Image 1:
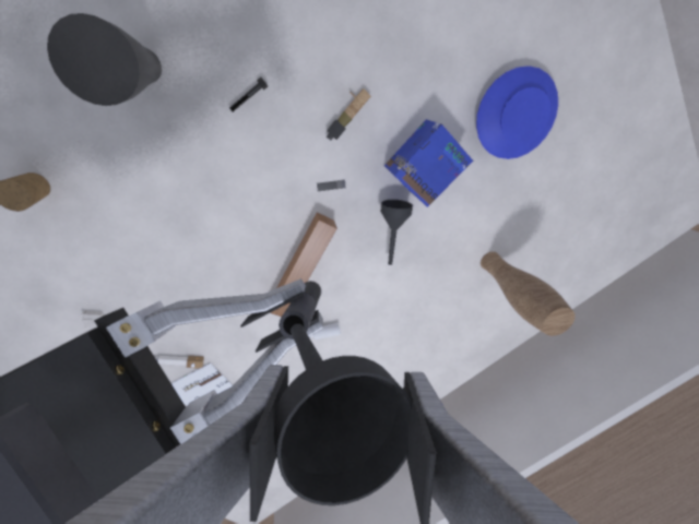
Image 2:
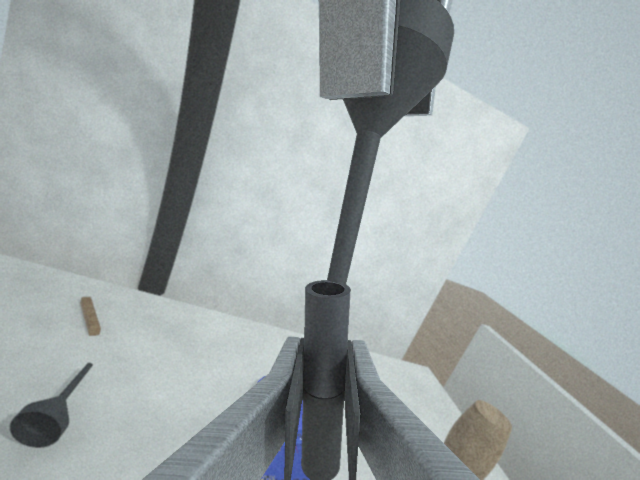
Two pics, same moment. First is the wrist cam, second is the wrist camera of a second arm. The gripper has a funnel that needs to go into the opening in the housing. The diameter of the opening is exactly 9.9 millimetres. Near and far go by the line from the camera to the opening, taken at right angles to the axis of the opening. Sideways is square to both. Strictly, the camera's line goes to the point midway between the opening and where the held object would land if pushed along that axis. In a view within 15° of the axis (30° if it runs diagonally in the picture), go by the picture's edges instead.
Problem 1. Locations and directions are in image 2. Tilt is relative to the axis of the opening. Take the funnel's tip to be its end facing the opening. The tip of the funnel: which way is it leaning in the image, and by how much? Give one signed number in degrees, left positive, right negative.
10°
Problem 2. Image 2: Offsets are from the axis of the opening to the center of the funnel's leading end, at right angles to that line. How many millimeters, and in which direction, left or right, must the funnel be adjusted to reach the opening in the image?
2.5 mm, left
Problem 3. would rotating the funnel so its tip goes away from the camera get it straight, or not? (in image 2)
yes
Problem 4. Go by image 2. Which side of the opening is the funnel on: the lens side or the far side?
the far side
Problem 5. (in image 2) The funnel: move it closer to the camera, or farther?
Closer
